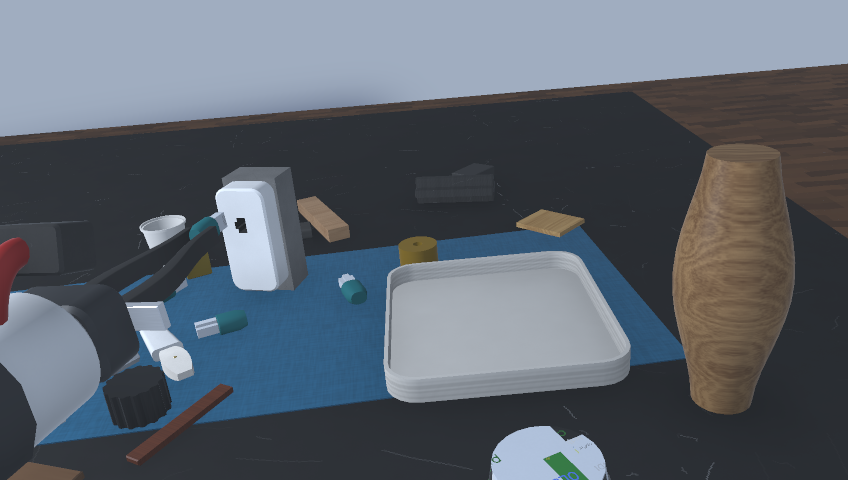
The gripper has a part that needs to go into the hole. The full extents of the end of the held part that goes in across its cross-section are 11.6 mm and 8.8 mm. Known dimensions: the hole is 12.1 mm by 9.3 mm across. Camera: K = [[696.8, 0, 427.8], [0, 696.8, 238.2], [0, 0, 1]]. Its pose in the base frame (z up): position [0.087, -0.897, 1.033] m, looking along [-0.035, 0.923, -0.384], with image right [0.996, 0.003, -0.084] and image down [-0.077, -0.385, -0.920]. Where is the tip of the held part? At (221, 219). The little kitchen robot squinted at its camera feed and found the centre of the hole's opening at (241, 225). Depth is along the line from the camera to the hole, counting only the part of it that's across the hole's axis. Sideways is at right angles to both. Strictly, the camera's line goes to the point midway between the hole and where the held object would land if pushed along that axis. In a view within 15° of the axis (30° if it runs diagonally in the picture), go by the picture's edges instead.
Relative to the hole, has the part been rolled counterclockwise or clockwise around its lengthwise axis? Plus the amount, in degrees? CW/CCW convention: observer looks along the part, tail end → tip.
Counterclockwise, 5°

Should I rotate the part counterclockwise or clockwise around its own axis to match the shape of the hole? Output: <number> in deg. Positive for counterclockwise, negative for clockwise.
-5

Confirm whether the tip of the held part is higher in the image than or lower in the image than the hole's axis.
Higher

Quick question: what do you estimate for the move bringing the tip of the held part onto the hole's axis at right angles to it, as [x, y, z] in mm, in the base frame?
[9.1, -2.3, -8.7]

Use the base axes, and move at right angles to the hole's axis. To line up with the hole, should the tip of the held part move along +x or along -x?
+x

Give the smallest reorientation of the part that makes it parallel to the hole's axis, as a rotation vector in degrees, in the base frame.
[0, 0, 0]

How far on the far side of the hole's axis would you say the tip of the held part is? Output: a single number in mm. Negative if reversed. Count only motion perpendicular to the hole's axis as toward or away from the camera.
3.3

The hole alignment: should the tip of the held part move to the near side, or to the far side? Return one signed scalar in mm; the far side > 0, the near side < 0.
-3.3

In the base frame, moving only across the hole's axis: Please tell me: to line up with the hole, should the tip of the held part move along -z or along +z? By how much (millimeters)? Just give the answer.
-z, 8.7 mm

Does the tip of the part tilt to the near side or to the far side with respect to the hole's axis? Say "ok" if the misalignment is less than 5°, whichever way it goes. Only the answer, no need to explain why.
ok

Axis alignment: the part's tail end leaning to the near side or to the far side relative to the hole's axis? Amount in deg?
0°

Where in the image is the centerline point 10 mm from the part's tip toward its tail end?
(214, 224)

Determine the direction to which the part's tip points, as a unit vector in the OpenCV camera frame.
[0.25, -0.39, 0.89]

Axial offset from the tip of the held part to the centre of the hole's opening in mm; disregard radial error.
9.7 mm

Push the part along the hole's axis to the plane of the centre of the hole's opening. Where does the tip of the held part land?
(228, 214)

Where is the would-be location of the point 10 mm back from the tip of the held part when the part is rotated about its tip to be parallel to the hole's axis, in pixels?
(214, 224)
